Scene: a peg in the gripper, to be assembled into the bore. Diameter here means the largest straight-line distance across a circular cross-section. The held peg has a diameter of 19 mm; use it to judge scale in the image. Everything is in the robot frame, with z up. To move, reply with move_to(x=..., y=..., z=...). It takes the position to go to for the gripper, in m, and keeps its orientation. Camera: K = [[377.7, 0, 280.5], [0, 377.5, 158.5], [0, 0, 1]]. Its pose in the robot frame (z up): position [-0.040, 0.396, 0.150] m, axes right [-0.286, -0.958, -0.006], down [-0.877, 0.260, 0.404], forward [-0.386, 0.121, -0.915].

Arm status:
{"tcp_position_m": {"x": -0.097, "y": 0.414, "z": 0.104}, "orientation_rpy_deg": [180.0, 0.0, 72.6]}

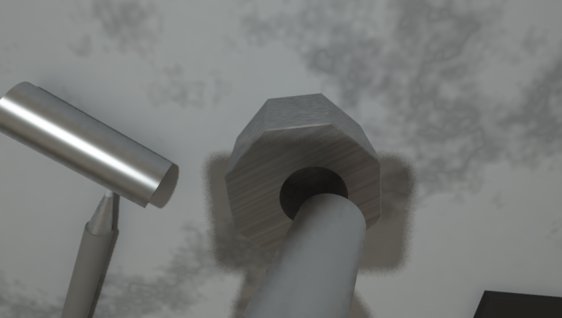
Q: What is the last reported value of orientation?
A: [180.0, 0.0, 72.6]

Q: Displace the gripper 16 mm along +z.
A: move_to(x=-0.097, y=0.414, z=0.120)

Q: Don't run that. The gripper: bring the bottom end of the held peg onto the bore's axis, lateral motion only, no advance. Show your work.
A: Now at {"x": -0.097, "y": 0.414, "z": 0.104}
Move by {"x": 0.003, "y": 0.003, "z": 0.000}
x: -0.097 + 0.003 = -0.094
y: 0.414 + 0.003 = 0.417
z: 0.104 + 0.000 = 0.104
=> move_to(x=-0.094, y=0.417, z=0.104)
